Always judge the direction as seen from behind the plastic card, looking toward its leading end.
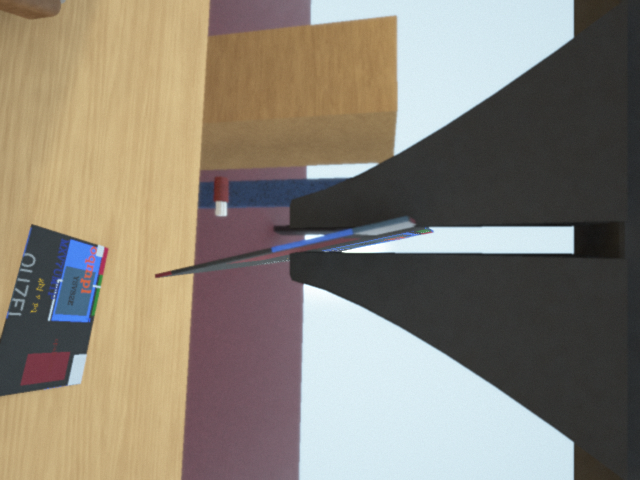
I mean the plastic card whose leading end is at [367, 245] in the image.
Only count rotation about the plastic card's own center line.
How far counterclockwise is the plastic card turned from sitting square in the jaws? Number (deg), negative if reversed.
12
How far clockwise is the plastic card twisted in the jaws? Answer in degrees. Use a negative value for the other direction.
-12
